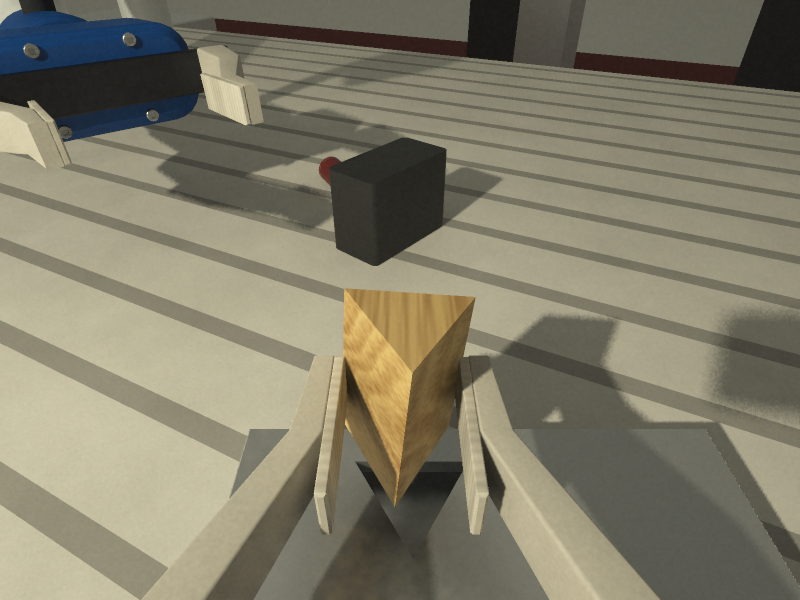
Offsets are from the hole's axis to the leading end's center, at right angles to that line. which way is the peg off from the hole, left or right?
left
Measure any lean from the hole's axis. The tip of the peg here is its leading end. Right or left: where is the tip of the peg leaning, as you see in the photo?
left
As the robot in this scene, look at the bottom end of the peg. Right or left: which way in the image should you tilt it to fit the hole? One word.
right
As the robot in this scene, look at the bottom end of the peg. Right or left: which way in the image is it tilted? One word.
left
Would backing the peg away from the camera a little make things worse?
Yes
